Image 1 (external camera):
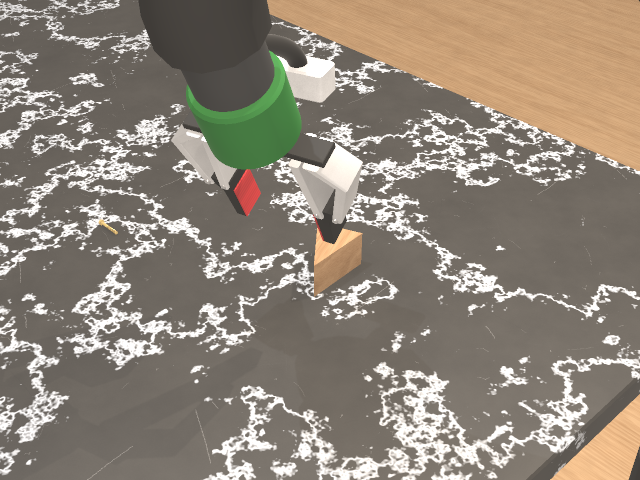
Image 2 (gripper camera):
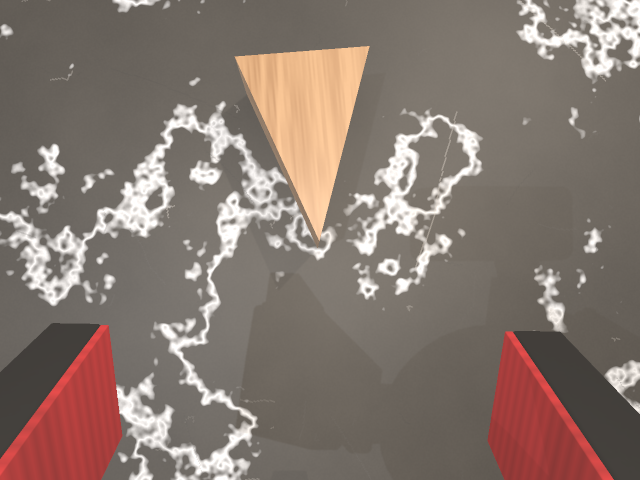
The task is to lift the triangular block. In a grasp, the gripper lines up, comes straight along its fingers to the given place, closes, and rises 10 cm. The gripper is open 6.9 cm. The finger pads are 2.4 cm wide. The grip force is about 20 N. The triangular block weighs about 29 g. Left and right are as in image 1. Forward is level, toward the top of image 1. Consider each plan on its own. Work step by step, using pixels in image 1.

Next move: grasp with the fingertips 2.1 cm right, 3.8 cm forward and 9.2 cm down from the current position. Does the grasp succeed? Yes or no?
Open fingertips: [283, 266] and [351, 289]
Their height above the table: 1.4 cm
Way in: clear.
The fingers overlap it by 2.4 cm from their tips.
Width at the pads: 1.4 cm
Once gripped, the pads press on it about 20° from head-on.
Weight: about 29 g
Center of mass: [331, 255]
The pads can hold that.
Answer: Yes

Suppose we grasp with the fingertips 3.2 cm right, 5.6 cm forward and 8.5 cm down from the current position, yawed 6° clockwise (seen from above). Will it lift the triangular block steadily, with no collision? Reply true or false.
Open fingertips: [299, 246] and [361, 272]
Their height above the table: 2.1 cm
Way in: clear.
The fingers overlap it by 2.1 cm from their tips.
Width at the pads: 2.9 cm
Once gripped, the pads press on it about 20° from head-on.
Weight: about 29 g
Center of mass: [331, 255]
The pads can hold that.
Answer: true

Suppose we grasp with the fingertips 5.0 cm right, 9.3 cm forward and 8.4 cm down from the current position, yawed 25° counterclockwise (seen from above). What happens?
Open fingertips: [311, 232] and [384, 235]
Their height above the table: 2.2 cm
Way in: clear.
The fingers overlap it by 2.0 cm from their tips.
They meet a corner or a slope.
That's too steep for friction to hold.
Answer: It slips out of the fingers as they lift.

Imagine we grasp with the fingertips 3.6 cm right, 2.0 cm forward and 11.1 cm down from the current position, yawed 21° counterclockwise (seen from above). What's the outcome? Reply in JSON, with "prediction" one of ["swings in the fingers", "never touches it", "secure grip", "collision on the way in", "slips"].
Open fingertips: [295, 303] and [372, 310]
Their height above the table: -0.5 cm
Way in: a finger hits the table at [373, 317].
Answer: {"prediction": "collision on the way in"}

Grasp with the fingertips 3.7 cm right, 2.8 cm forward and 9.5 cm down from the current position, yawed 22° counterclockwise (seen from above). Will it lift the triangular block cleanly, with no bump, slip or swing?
Open fingertips: [296, 284] and [373, 290]
Their height above the table: 1.1 cm
Way in: clear.
The fingers overlap it by 2.4 cm from their tips.
Width at the pads: 0.9 cm
Once gripped, the pads press on it about 20° from head-on.
Weight: about 29 g
Center of mass: [331, 255]
The pads can hold that.
Answer: Yes.
